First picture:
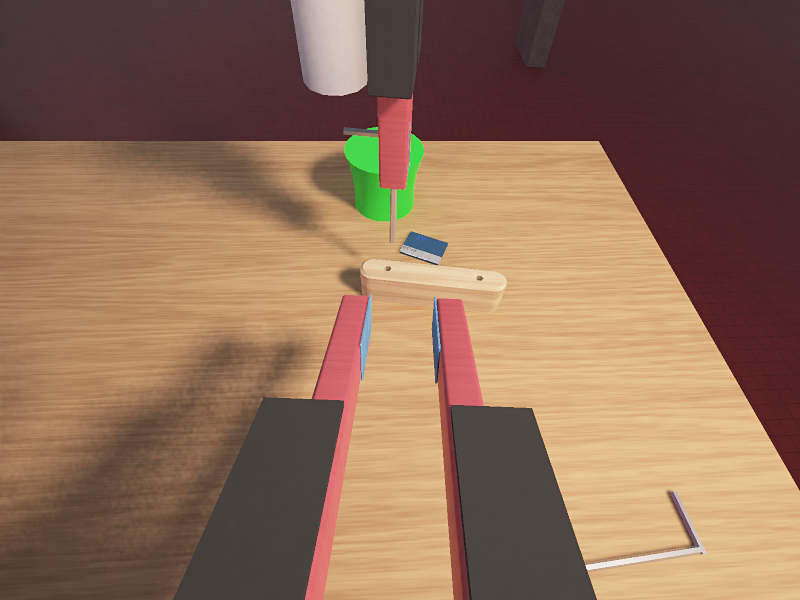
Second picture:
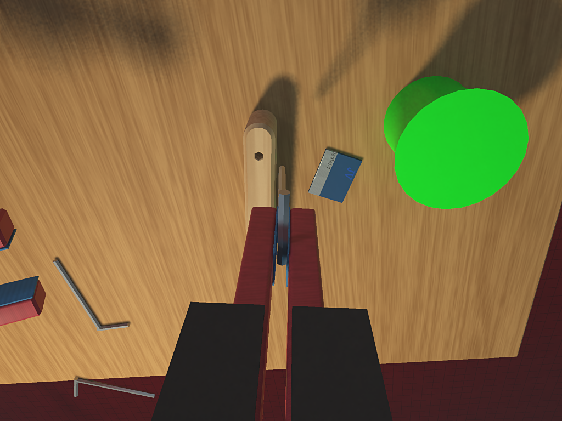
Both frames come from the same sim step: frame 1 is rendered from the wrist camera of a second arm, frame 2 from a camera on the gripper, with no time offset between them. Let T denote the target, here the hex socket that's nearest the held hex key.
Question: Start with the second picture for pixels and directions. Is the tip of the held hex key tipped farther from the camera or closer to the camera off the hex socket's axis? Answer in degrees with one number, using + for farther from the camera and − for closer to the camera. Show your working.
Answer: Tip at [282, 168]
50 mm back along its center line: [282, 219]
If it were straight, that would be at [278, 219]
The difference has a component of 0.6 px closer to the camera
At about 2.04 px/mm, that's 0.6 / 2.04 = 0.3 mm
Its back end leans asin(0.3 / 50) = 0° that way
Answer: 0
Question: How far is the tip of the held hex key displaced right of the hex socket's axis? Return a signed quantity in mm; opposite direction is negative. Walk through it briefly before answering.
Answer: Tip at [282, 168], hex socket at [258, 156]
Gap along the axis ≈ 11.6 mm
Pushed straight in, it lands at [282, 159]
Its miss has a component of 24.1 px right
Scale that way ≈ 1.81 px/mm
Offset = 24.1 / 1.81 = 13.3 mm
Answer: 13.3
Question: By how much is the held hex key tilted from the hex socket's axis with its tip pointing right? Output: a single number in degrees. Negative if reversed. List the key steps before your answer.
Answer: Tip at [282, 168]
50 mm back along its center line: [282, 219]
If it were straight, that would be at [278, 219]
The difference has a component of 3.8 px right
At about 2.42 px/mm, that's 3.8 / 2.42 = 1.6 mm
Its back end leans asin(1.6 / 50) = 2° that way, so its tip points left
Answer: -2
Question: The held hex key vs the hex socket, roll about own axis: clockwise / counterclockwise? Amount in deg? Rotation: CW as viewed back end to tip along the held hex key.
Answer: Can't tell exactly from this view: somewhere between 24° clockwise and 11° counterclockwise. A closer look or another angle would help.
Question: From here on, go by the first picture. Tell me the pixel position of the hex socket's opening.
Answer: [387, 268]
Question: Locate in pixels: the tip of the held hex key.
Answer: [392, 241]
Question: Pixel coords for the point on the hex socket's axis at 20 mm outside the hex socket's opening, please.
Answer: [387, 247]
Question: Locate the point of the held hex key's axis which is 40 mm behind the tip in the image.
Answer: [393, 192]
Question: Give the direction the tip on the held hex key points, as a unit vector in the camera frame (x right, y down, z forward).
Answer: [-0.03, 0.61, 0.79]
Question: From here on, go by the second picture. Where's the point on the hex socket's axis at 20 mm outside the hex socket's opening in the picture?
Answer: [255, 171]
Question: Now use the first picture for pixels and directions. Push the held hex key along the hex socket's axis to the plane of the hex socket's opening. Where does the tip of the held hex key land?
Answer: [392, 253]
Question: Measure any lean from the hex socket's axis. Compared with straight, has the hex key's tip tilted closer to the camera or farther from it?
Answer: Closer to the camera.
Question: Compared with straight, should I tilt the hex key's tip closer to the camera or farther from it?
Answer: Farther from the camera.
